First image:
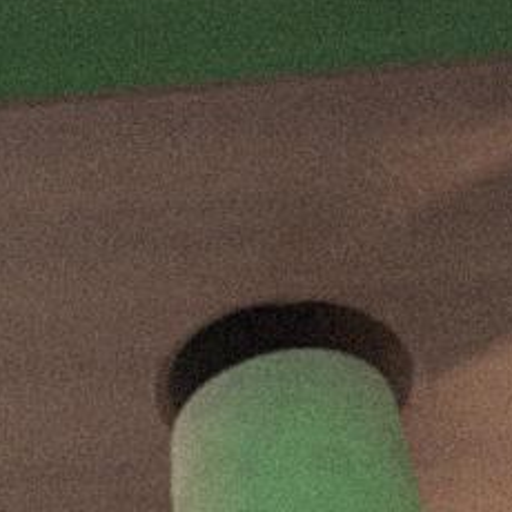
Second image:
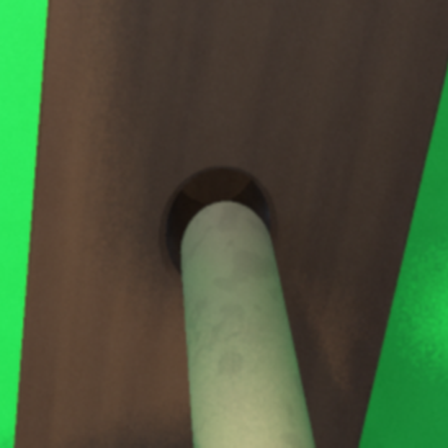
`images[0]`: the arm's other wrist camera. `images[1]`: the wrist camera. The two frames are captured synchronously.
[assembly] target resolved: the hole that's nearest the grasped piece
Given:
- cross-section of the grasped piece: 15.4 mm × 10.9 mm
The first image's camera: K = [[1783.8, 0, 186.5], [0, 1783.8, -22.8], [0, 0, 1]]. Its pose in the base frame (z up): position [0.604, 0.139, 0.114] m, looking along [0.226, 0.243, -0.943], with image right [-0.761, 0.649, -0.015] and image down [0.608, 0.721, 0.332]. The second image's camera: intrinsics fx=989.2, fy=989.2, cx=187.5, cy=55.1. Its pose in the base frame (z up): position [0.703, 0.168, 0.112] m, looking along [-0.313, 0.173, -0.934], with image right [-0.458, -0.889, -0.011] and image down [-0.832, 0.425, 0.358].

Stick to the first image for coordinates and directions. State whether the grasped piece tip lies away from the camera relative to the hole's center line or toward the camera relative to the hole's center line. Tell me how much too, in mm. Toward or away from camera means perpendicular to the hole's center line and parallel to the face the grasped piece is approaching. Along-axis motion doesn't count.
Toward, 0.8 mm
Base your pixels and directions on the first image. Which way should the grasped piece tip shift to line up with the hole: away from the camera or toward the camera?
Away
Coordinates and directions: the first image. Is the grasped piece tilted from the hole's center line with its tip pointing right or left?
Left
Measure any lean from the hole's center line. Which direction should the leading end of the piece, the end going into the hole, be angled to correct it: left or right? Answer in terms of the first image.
right
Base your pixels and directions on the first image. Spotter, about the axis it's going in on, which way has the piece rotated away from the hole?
Counterclockwise
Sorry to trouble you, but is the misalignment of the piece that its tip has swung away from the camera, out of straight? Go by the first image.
Yes
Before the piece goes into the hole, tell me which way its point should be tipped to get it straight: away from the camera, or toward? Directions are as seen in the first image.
Toward
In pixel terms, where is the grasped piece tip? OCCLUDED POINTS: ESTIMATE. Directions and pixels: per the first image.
(282, 419)
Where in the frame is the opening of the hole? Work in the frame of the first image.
(291, 387)
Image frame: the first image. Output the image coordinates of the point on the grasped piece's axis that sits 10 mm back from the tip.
(294, 501)
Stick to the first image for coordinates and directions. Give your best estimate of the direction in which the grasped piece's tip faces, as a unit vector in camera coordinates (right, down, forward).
[-0.02, -0.27, 0.96]
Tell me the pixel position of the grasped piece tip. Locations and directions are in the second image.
(226, 252)
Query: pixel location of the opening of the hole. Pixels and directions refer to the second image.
(217, 234)
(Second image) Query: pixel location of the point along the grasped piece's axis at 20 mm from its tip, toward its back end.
(242, 368)
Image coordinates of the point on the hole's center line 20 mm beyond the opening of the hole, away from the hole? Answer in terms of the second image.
(221, 333)
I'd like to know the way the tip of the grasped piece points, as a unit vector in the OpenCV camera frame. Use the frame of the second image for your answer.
[-0.05, -0.41, 0.91]
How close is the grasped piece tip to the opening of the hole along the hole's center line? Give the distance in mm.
5.1 mm
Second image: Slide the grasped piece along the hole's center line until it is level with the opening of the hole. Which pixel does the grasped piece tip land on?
(225, 229)
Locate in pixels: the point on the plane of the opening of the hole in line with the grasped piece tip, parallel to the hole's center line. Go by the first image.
(279, 378)
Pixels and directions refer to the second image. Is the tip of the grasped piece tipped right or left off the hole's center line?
Left
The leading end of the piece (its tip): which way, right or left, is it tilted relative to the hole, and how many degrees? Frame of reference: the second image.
Left, 3°
